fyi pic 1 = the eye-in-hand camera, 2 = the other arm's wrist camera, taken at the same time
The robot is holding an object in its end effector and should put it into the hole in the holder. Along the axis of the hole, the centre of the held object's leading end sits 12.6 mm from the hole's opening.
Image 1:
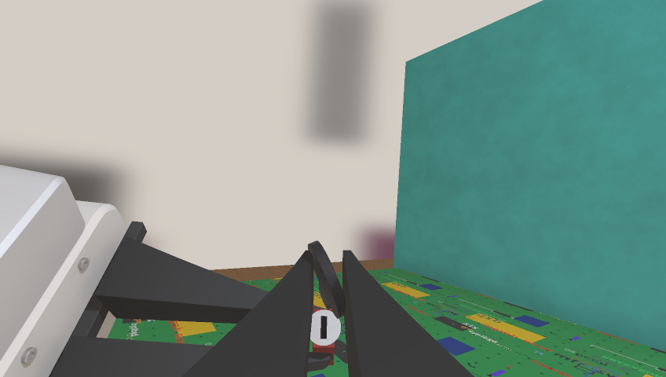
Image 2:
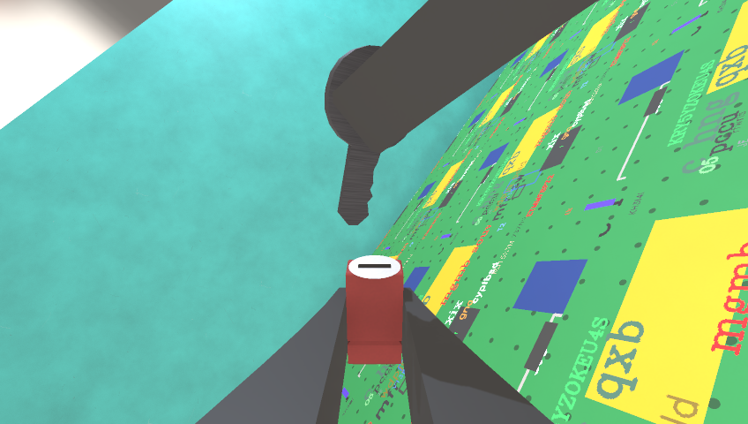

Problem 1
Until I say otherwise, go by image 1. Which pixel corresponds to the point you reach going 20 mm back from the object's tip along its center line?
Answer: x=326, y=288
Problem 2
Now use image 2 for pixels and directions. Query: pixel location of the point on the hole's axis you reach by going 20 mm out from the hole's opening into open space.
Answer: x=374, y=198
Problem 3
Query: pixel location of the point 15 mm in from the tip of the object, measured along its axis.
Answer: x=361, y=170
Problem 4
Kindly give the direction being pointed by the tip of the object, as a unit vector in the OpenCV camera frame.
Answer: [-0.19, 0.94, 0.28]
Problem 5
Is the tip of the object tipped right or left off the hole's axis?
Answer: Left
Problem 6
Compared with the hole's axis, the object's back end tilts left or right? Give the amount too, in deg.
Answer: Right, 11°
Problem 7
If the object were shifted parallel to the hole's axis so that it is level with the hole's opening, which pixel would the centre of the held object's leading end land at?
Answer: x=352, y=265
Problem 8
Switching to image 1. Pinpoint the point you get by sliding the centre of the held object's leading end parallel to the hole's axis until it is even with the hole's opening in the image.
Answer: x=325, y=312
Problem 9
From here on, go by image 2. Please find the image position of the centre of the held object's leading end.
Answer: x=351, y=223
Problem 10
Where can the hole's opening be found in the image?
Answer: x=374, y=266
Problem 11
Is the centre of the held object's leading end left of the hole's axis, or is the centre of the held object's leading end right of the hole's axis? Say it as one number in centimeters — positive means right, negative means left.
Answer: -0.63
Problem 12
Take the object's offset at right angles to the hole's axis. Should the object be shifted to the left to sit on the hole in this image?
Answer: No
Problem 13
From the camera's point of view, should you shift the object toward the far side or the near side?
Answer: The near side
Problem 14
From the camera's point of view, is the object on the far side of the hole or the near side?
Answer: The far side
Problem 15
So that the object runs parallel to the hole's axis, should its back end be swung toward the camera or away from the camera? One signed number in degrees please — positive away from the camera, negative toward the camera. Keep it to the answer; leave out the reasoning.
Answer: -1
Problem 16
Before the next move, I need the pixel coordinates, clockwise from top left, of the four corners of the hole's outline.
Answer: x=358, y=264, x=390, y=264, x=391, y=268, x=357, y=268
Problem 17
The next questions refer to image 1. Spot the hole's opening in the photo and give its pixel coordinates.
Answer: x=323, y=327
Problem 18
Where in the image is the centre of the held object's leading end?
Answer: x=325, y=300
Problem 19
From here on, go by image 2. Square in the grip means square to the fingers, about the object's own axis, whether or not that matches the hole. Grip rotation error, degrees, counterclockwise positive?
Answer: +24°
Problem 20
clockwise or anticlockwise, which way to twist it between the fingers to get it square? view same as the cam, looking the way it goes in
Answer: clockwise
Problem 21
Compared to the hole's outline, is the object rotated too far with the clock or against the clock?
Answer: against
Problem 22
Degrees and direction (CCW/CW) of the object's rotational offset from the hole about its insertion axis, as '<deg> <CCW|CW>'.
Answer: 25 CCW
